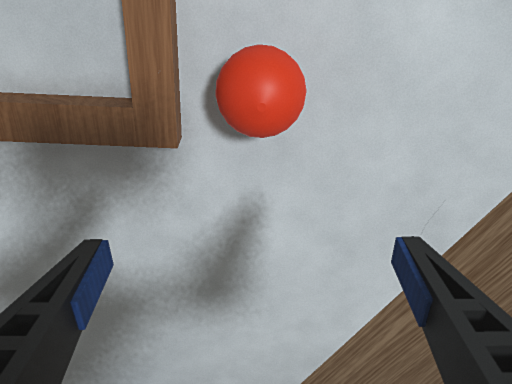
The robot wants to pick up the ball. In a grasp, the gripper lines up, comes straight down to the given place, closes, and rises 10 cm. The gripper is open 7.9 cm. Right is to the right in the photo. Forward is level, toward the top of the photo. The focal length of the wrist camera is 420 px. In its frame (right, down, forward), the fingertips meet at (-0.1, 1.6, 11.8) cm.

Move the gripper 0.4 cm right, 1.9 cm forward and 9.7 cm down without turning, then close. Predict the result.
It's held firmly, and lifts cleanly.

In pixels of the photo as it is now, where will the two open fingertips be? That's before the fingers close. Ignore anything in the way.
(174, 85) and (347, 83)
